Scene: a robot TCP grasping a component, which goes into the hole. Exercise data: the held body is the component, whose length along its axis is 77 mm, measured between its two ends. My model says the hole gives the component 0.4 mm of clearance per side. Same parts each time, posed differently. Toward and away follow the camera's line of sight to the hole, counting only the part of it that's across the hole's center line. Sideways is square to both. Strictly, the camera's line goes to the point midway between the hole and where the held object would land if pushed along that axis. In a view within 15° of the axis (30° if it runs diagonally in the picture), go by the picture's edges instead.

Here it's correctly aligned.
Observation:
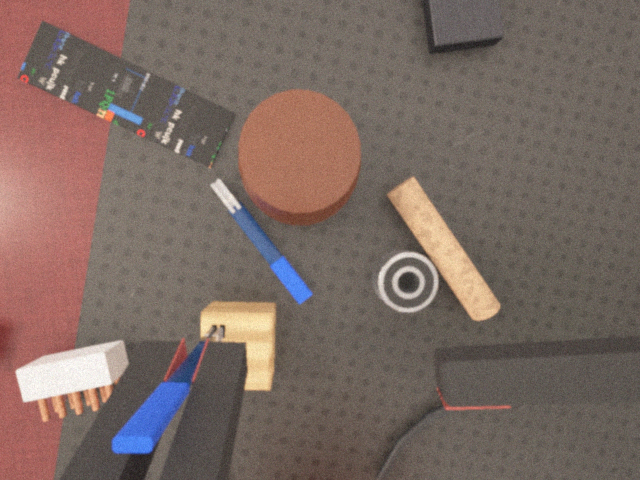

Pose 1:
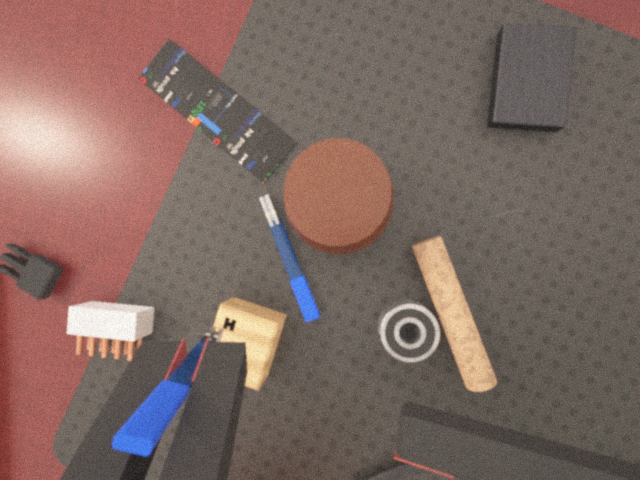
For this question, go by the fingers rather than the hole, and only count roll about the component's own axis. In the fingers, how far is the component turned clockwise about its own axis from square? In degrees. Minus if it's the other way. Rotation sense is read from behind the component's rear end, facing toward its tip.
14
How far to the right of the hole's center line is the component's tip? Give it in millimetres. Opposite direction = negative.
2.6
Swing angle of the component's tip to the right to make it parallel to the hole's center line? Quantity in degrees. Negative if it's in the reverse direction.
9
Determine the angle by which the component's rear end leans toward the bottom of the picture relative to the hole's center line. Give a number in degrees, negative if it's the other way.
3
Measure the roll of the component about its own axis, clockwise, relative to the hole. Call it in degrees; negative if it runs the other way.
-1

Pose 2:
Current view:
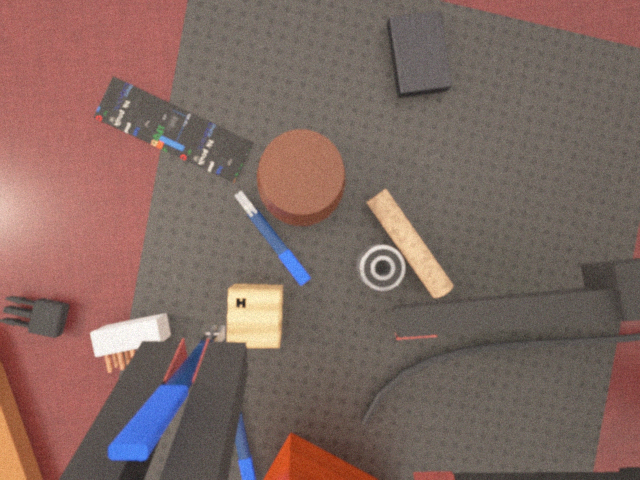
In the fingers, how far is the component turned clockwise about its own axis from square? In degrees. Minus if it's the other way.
0
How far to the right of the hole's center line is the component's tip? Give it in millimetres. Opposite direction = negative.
-0.1
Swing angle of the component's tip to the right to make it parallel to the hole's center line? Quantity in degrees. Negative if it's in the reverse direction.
-2
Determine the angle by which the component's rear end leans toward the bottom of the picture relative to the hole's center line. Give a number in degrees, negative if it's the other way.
4
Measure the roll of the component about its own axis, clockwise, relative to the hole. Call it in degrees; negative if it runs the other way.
0

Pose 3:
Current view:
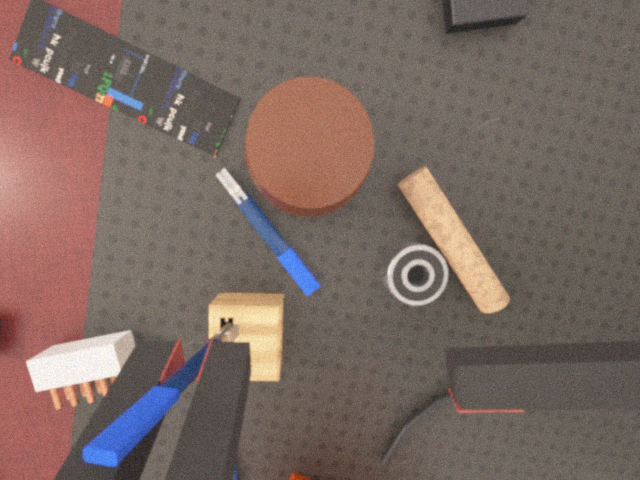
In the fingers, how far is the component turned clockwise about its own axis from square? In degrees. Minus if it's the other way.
0
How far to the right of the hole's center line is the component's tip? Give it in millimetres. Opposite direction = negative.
3.8
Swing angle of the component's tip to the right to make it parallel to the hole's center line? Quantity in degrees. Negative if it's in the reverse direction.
-10
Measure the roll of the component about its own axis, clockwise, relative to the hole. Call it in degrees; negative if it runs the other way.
0

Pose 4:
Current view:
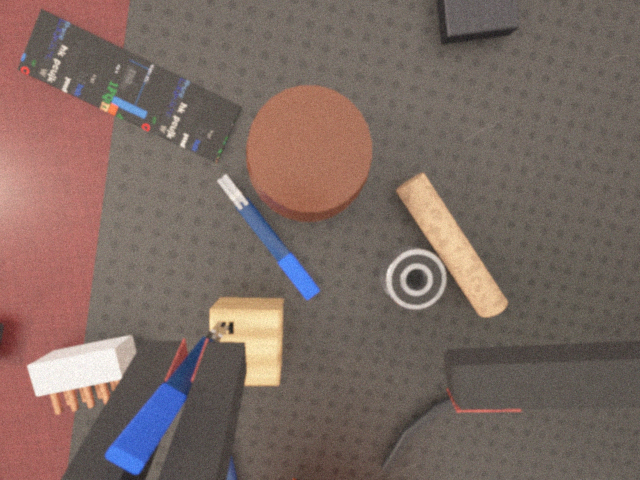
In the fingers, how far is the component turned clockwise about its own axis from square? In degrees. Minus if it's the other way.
31
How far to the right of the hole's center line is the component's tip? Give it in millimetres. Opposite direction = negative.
-2.1
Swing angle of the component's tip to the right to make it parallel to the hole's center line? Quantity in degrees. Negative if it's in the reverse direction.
-3
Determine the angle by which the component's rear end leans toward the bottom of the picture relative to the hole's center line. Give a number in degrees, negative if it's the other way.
2
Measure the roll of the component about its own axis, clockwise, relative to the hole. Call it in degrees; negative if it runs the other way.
31
